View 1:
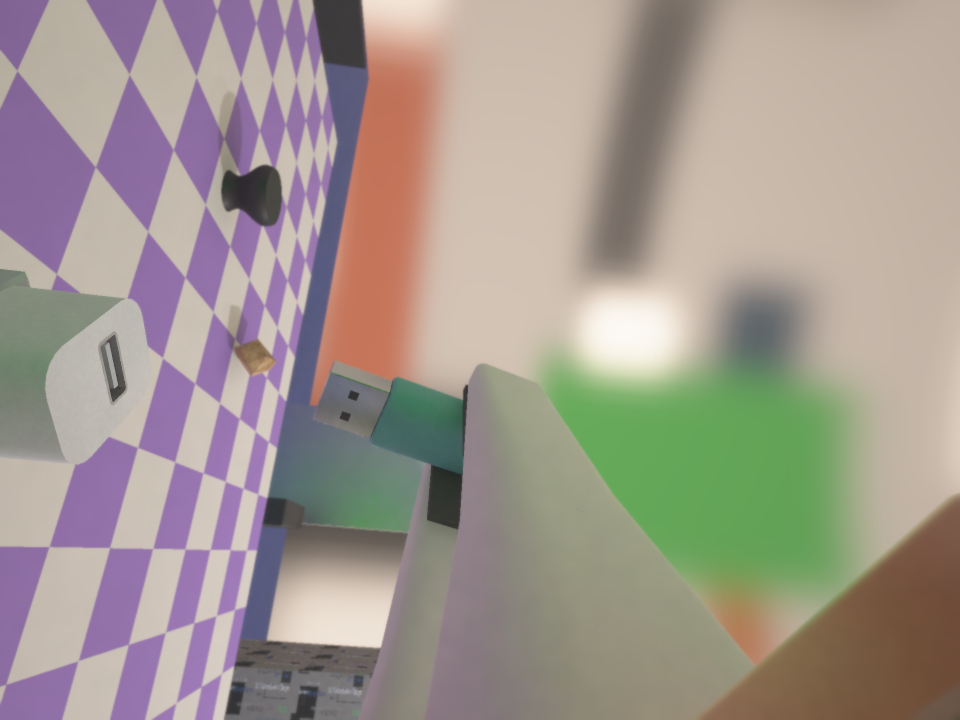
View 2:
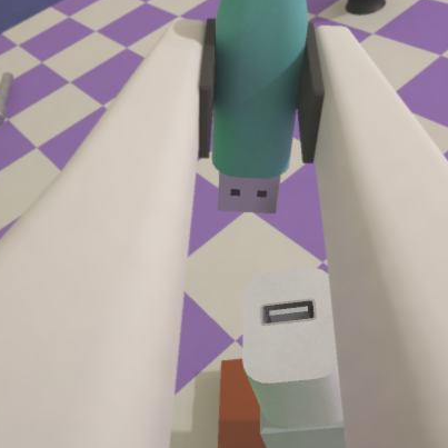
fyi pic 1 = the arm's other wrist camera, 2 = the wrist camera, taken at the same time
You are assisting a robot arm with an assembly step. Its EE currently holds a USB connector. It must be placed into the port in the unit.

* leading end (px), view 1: (323, 389)
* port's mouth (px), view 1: (113, 368)
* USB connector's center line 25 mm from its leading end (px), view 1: (442, 430)
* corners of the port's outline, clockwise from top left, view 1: (99, 346), (114, 333), (126, 389), (112, 403)
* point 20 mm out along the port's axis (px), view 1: (221, 380)
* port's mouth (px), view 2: (288, 312)
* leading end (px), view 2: (247, 205)
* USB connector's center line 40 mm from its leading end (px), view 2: (260, 37)
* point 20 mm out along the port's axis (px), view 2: (271, 259)
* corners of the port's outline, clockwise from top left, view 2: (262, 306), (312, 300), (314, 318), (263, 324)
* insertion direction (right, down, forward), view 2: [0.25, 0.78, 0.58]
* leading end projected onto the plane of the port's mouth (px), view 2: (283, 317)
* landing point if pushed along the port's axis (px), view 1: (108, 367)
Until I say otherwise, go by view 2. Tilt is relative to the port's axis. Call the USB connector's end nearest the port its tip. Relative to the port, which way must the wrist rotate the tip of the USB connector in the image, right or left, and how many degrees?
Right, 16 degrees
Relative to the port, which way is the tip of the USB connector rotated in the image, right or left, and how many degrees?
Left, 16 degrees
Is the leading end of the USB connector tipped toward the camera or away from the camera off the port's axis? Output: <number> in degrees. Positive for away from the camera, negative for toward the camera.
+4
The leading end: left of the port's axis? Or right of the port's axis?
left
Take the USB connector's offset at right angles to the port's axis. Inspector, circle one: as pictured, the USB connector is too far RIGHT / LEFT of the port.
Left
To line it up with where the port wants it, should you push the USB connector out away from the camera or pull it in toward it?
Push out
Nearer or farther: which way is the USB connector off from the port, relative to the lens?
Nearer
